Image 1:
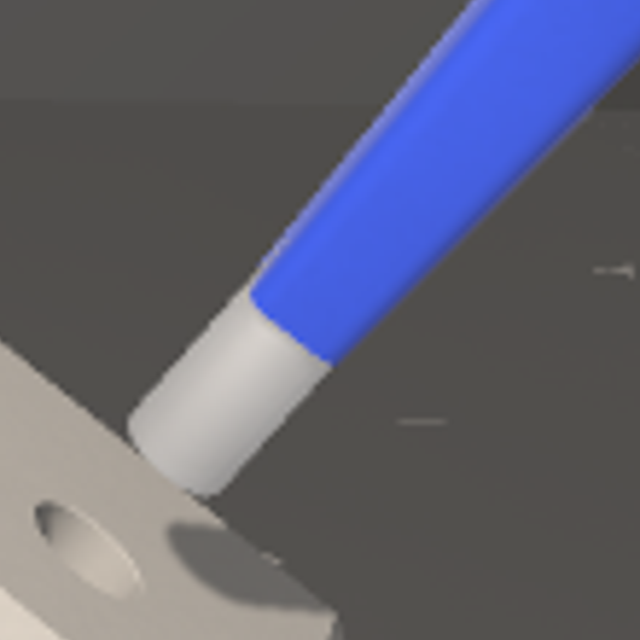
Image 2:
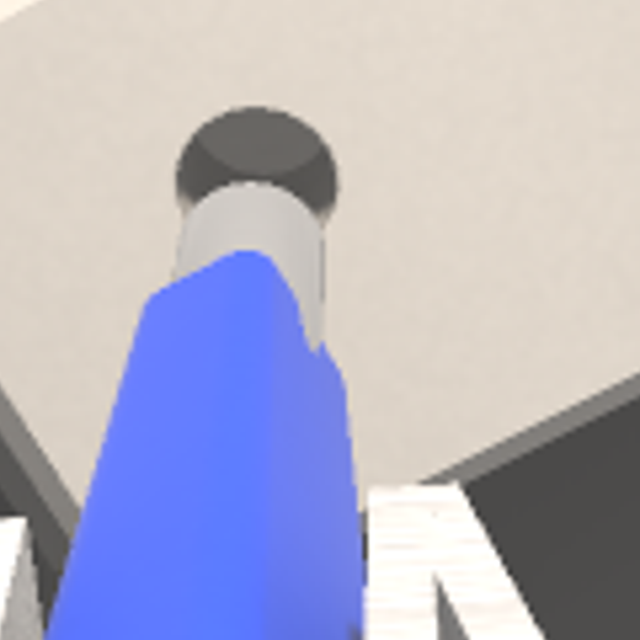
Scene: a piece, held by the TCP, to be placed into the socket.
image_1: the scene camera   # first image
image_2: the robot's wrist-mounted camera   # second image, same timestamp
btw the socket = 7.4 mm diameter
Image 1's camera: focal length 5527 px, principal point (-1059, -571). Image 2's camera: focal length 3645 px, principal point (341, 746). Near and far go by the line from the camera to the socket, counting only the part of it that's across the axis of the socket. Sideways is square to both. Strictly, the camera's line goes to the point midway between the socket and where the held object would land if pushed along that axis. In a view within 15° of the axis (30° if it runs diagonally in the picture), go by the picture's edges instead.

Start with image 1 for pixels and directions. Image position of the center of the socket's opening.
(88, 549)
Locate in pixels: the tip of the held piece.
(171, 456)
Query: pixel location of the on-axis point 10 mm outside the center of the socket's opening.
(196, 428)
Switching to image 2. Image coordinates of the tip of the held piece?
(251, 249)
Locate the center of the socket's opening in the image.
(256, 187)
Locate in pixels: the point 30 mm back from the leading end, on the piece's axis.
(227, 551)
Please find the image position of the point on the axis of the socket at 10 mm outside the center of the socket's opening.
(250, 269)
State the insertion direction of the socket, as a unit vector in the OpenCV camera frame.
[0.01, -0.49, 0.87]
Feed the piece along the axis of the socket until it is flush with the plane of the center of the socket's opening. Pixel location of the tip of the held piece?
(256, 187)
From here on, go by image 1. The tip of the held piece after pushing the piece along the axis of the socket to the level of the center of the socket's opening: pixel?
(88, 549)
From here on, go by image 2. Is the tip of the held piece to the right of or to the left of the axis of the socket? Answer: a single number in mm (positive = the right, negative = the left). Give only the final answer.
0.0
